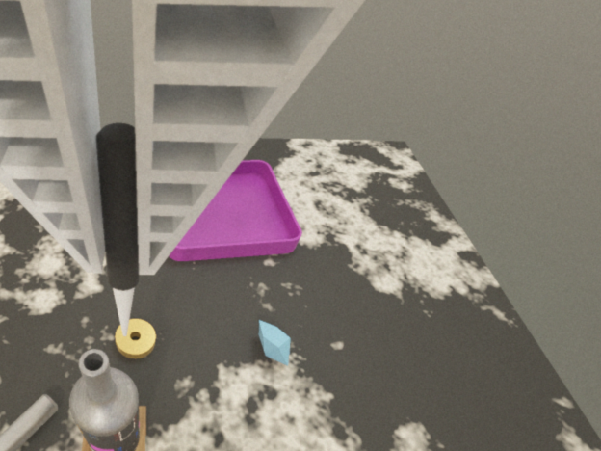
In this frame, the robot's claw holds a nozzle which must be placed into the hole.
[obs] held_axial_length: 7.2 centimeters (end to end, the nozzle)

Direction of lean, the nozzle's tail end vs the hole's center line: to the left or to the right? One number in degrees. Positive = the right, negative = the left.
2
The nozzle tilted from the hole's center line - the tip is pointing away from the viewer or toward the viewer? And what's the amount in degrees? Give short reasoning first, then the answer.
Tip at (124, 334)
50 mm back along its center line: (121, 224)
If it were straight, that would be at (116, 232)
The difference has a component of 7.1 px away from the viewer
At about 2.96 px/mm, that's 7.1 / 2.96 = 2.4 mm
Its tail end leans asin(2.4 / 50) = 3° that way, so its tip points toward the viewer
Final answer: toward, 3°
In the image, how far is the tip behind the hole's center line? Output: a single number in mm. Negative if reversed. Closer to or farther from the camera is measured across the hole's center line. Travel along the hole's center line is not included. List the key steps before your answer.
Tip at (124, 334), hole at (93, 361)
Gap along the axis ≈ 10.7 mm
Pushed straight in, it lands at (126, 348)
Its miss has a component of 7.1 px away from the viewer
Scale that way ≈ 2.35 px/mm
Offset = 7.1 / 2.35 = 3.0 mm
Final answer: 3.0
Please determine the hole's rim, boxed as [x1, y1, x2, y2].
[83, 352, 103, 371]
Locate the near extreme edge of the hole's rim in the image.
(94, 370)
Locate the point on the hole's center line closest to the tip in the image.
(89, 348)
